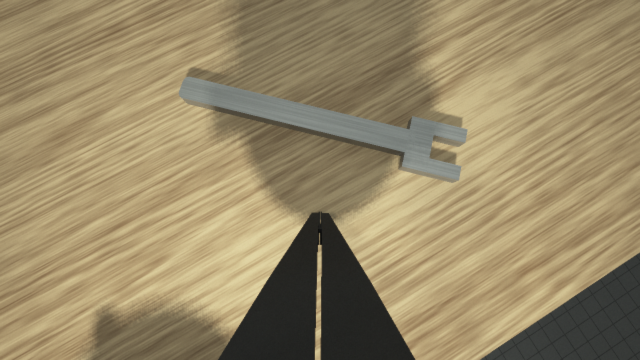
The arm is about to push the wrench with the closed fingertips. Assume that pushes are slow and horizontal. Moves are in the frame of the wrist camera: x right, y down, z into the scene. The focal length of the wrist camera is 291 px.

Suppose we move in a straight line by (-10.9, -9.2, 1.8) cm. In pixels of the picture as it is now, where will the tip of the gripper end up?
(152, 72)

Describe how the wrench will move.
It slides along with almost no turn.
